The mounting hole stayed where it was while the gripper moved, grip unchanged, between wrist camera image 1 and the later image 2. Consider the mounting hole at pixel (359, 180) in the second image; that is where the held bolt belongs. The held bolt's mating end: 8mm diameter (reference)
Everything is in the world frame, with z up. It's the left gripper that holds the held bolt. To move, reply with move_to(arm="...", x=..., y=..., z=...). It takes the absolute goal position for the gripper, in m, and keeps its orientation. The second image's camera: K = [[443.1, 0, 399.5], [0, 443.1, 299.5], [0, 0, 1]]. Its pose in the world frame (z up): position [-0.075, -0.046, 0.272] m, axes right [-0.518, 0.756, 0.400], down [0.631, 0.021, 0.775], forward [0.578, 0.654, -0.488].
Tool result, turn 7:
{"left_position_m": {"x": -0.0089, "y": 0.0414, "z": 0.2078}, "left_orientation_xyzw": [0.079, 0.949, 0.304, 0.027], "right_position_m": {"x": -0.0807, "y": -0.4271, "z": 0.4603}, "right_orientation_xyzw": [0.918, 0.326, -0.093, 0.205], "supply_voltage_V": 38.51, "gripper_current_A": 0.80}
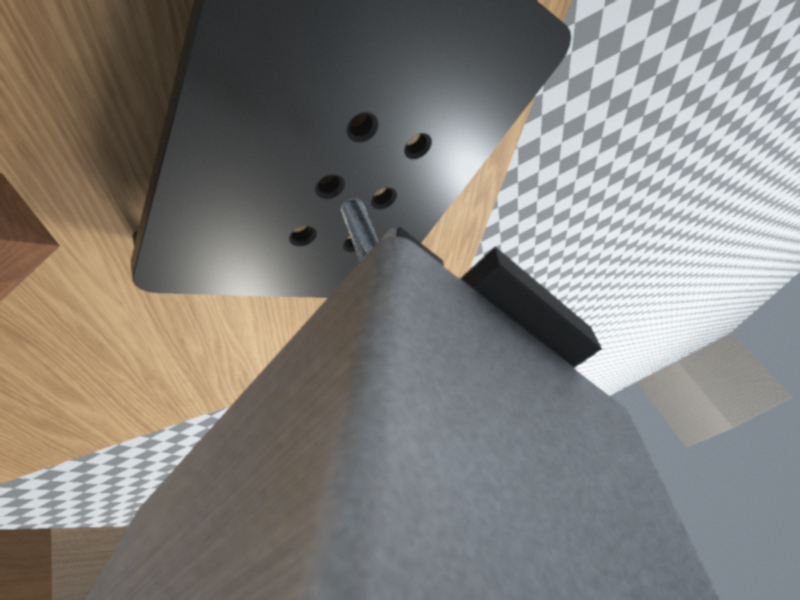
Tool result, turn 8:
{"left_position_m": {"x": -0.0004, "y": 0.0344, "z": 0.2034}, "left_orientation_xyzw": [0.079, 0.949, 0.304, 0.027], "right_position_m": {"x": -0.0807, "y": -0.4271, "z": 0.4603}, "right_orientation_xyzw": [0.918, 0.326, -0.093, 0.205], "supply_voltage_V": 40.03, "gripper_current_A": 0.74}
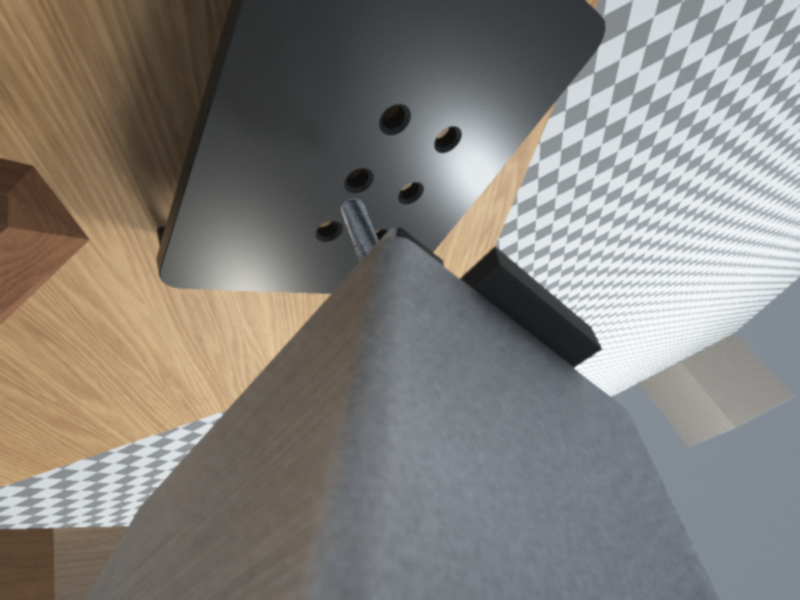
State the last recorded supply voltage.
40.03 V
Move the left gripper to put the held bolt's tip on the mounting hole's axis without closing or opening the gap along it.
move_to(arm="left", x=0.0009, y=0.0463, z=0.2034)
